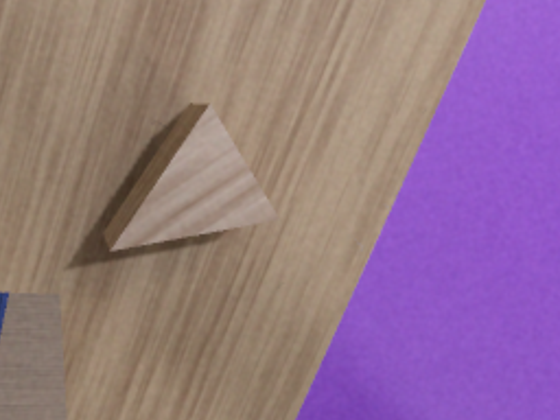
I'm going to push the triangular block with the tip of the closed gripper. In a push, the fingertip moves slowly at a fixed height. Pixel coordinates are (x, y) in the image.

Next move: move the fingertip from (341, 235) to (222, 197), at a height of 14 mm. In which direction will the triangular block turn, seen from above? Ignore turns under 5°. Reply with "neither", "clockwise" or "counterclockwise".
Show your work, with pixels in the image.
In the image, it goes mostly left.
The center of mass is at (189, 187).
The push's line passes through the center of mass.
Pushing left, through the center of mass, slides it with almost no turn.
Answer: neither
